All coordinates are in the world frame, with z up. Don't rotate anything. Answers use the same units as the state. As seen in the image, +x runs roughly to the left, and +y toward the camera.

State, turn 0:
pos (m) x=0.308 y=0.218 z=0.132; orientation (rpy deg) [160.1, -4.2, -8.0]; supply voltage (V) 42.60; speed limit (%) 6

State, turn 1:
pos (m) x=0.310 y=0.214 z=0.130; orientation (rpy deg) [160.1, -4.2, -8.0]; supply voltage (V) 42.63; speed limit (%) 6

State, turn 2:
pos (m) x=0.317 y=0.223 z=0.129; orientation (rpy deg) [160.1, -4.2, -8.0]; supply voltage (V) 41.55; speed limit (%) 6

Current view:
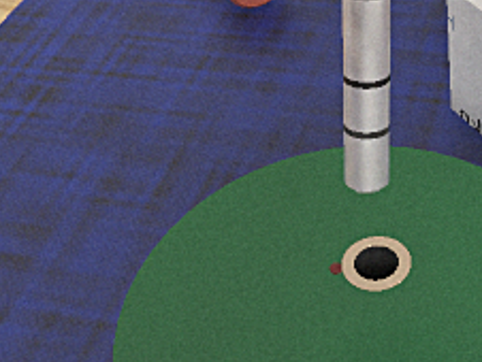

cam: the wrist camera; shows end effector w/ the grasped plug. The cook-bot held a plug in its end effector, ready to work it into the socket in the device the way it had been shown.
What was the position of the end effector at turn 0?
x=0.308 y=0.218 z=0.132

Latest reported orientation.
[160.1, -4.2, -8.0]

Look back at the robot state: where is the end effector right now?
x=0.317 y=0.223 z=0.129

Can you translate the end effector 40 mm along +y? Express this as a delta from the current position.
x=0.000 y=0.040 z=0.000

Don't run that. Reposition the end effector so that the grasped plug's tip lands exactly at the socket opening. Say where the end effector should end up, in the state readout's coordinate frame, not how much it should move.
x=0.316 y=0.219 z=0.108
